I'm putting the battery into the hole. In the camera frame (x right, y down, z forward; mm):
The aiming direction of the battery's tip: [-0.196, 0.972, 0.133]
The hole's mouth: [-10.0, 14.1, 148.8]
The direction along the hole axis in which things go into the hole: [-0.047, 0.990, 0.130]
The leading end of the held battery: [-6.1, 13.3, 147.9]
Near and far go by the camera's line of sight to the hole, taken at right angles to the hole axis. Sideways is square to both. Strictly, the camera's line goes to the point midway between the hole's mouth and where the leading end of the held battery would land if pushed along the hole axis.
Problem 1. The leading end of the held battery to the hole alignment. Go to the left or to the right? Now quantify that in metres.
0.004 m left
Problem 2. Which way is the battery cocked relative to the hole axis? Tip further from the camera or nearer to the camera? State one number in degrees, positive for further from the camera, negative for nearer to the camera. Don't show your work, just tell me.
1
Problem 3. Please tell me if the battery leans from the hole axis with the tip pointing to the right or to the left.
Left
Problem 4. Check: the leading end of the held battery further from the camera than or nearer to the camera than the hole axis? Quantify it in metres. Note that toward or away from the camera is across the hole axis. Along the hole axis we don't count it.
0.001 m nearer
